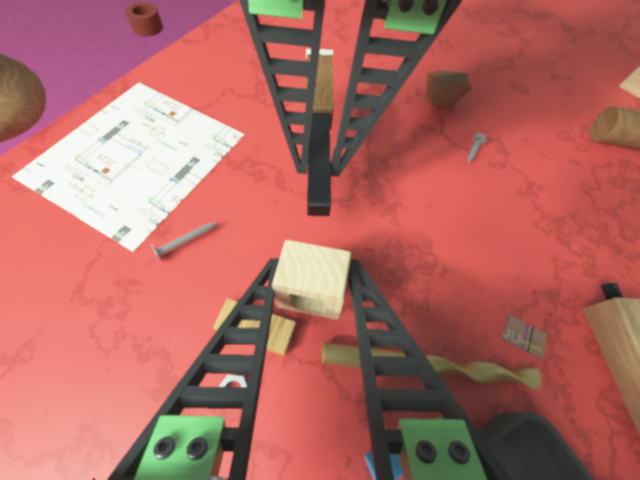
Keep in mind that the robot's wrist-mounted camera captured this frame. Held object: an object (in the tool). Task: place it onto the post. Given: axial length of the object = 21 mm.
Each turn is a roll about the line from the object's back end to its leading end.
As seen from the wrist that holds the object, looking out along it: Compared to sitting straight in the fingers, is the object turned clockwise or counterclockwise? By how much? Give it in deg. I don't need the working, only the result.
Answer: 0°
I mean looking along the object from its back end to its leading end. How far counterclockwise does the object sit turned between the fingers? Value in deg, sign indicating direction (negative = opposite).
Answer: 0
